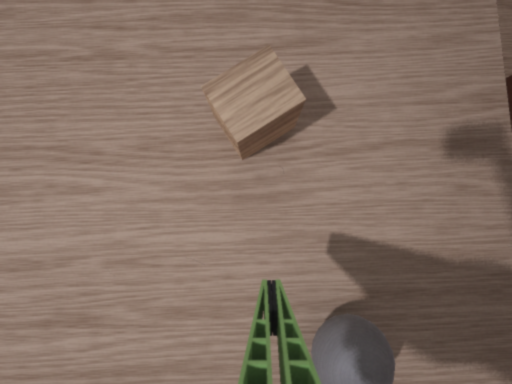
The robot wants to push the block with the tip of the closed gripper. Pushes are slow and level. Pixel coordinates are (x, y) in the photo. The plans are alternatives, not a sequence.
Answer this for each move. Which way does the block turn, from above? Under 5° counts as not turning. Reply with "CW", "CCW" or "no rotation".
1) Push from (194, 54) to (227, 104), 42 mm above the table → CCW
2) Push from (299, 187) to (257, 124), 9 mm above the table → no rotation
